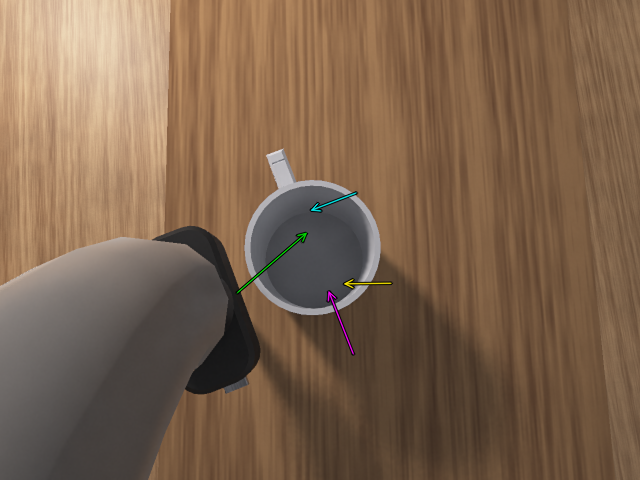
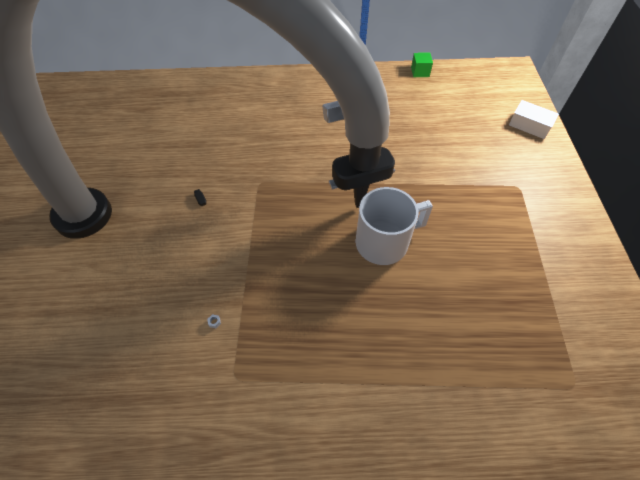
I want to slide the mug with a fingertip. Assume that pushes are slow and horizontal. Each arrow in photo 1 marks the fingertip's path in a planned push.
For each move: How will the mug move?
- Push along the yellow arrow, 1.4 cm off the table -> It slides, and turns clockwise by about 15° (seen from above).
